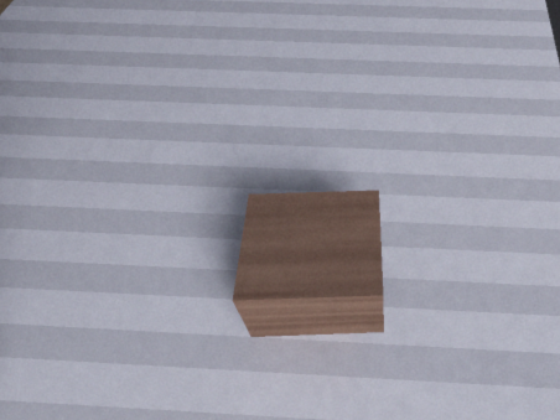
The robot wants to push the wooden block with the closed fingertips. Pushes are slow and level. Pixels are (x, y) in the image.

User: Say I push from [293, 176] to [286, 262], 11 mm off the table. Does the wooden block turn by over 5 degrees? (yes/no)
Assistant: yes
